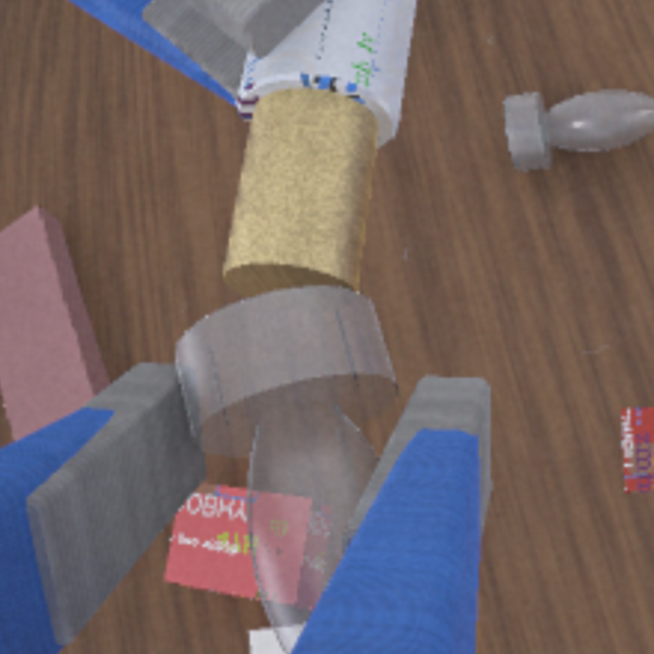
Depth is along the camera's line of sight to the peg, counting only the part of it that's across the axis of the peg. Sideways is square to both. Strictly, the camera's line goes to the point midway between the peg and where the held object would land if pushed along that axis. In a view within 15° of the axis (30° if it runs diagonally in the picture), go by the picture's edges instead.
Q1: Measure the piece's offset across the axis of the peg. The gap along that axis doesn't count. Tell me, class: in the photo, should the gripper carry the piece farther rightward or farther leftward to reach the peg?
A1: It should carry it farther rightward.

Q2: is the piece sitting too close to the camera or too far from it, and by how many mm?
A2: too far from the camera, 4.2 mm

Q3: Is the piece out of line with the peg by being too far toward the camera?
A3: No

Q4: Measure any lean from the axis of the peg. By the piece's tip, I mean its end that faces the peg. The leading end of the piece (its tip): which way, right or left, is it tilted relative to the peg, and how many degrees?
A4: Left, 20.4°

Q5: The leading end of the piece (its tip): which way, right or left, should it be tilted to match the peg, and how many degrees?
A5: Right, 20.4°

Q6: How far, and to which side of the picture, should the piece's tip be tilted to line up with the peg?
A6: 20.4° to the right
